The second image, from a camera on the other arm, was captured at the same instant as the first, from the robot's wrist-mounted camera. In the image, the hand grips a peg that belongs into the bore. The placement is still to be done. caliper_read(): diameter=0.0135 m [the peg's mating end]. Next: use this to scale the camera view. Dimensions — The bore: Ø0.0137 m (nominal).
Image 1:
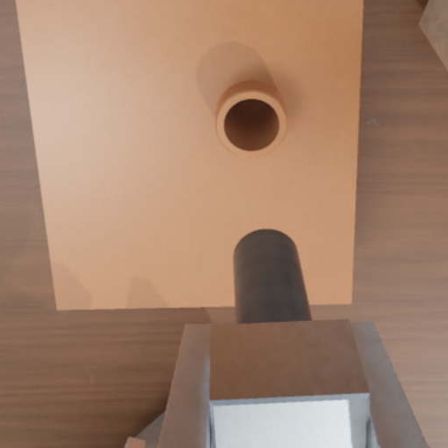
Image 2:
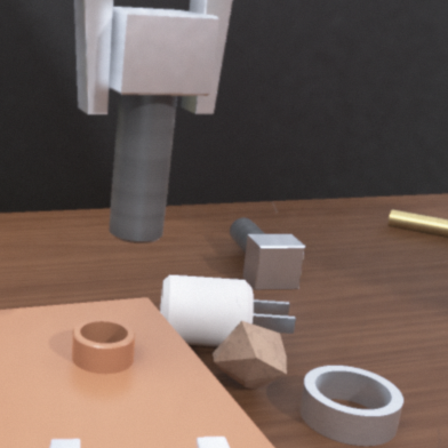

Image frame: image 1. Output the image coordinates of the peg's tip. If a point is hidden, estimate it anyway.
(265, 255)
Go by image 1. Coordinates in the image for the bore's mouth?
(251, 125)
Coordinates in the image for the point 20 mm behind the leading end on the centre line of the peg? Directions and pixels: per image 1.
(272, 313)
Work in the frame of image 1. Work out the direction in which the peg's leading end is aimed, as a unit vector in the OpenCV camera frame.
[-0.02, -0.36, 0.93]
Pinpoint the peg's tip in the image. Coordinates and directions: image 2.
(135, 235)
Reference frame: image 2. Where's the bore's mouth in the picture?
(104, 332)
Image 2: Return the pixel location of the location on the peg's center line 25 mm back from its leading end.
(144, 136)
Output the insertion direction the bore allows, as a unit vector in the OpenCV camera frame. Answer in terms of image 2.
[-0.04, 0.94, 0.34]
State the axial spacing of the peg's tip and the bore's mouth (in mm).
34.8
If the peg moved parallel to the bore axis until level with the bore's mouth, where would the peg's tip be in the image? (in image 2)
(127, 358)
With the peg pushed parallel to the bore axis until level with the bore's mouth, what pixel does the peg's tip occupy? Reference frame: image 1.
(259, 184)
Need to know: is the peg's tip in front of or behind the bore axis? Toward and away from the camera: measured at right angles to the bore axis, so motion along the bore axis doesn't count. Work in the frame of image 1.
Behind
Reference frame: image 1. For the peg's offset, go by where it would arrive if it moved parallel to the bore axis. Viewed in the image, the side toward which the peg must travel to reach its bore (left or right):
Left
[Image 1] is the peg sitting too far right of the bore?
yes
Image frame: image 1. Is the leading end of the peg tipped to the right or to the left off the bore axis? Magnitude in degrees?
1° left
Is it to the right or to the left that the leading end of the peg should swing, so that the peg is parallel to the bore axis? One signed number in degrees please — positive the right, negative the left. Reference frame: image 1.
+1
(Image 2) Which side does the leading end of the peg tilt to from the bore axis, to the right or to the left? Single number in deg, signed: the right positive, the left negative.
-1
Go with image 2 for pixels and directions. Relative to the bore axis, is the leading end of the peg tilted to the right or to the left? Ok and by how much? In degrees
1° left
